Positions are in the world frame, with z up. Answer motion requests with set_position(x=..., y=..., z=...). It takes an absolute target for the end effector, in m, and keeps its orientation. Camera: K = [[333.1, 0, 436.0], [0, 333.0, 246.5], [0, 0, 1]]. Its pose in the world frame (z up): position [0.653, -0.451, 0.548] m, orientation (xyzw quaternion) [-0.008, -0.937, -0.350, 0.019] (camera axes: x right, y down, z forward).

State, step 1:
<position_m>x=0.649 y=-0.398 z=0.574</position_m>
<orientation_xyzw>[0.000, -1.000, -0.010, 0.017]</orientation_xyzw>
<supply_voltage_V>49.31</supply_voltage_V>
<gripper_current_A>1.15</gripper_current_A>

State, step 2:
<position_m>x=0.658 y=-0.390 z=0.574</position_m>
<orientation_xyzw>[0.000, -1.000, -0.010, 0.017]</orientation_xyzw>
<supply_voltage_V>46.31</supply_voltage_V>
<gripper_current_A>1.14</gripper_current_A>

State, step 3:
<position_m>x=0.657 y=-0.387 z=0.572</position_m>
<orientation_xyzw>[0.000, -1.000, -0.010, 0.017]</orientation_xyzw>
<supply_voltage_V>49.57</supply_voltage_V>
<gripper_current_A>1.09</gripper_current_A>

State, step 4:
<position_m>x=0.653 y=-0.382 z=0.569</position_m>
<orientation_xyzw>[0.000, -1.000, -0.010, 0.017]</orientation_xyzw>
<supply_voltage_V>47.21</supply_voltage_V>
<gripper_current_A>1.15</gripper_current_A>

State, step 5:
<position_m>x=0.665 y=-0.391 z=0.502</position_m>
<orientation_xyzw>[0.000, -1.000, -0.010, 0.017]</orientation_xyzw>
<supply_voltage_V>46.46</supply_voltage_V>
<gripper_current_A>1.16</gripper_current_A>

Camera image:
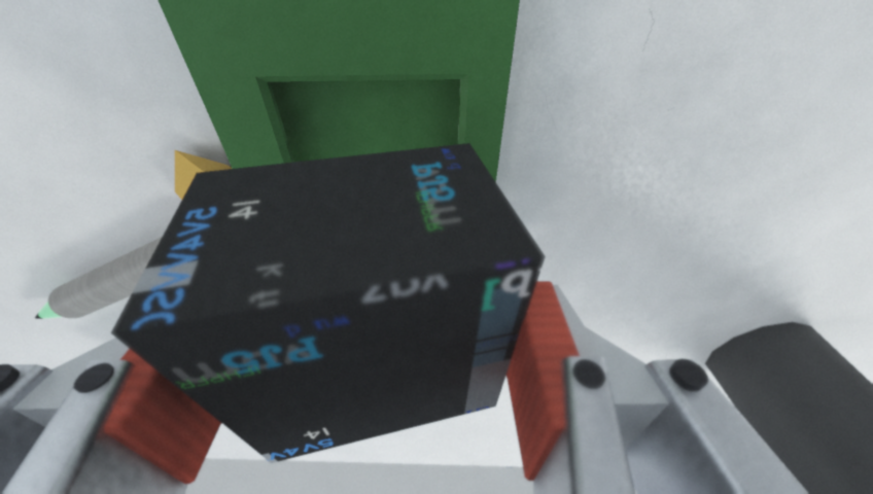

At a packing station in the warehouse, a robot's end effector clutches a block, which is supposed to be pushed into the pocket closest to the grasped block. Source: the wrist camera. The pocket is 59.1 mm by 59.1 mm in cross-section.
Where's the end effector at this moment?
x=0.665 y=-0.391 z=0.502

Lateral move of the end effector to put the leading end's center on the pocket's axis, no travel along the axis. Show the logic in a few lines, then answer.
Now at x=0.665 y=-0.391 z=0.502
Move by x=0.000 y=-0.002 z=0.000
x: 0.665 + 0.000 = 0.665
y: -0.391 - 0.002 = -0.393
z: 0.502 + 0.000 = 0.502
Answer: set_position(x=0.665, y=-0.393, z=0.502)
